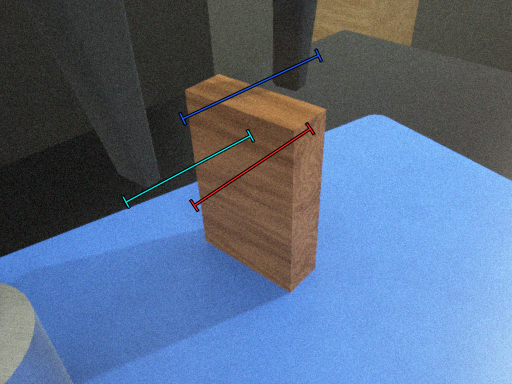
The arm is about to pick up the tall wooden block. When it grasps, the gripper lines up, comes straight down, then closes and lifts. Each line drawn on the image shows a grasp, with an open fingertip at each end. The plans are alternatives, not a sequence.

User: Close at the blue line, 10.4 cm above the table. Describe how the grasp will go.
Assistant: The fingers miss it, and close on air.

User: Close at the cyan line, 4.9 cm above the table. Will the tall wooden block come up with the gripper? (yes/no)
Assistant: no
